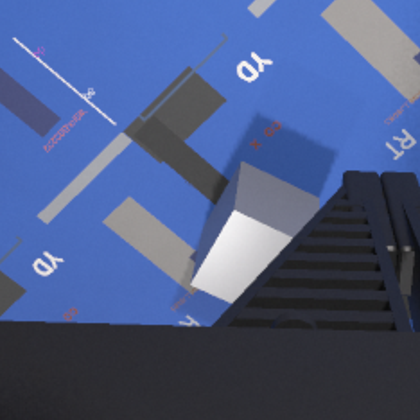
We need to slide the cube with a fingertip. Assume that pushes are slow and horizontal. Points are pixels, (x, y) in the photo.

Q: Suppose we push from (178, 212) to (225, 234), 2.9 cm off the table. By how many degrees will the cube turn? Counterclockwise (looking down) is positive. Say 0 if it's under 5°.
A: 0
